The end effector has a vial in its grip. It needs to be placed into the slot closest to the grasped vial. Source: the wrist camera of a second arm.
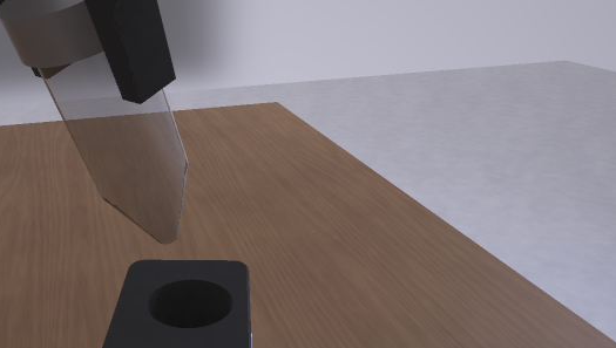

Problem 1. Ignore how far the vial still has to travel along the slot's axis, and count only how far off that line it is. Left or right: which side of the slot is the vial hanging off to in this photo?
left
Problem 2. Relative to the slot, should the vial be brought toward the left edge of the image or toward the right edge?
It should be brought toward the right edge.
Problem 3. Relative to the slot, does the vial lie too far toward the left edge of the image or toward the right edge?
It lies too far toward the left edge.
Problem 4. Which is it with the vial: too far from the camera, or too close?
Too far from the camera, 7.3 mm.
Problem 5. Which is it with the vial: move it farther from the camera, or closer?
Move it closer to the camera, 7.3 mm.
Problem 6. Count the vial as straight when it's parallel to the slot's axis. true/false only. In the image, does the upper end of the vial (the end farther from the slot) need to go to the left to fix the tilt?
false
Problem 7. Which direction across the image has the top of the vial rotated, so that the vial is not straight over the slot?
Left
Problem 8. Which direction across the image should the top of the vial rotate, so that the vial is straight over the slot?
Right
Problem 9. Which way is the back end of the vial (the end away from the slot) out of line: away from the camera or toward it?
Toward it
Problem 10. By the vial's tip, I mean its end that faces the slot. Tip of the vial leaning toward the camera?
No
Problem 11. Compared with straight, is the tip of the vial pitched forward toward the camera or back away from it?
The tip is pitched back away from the camera.
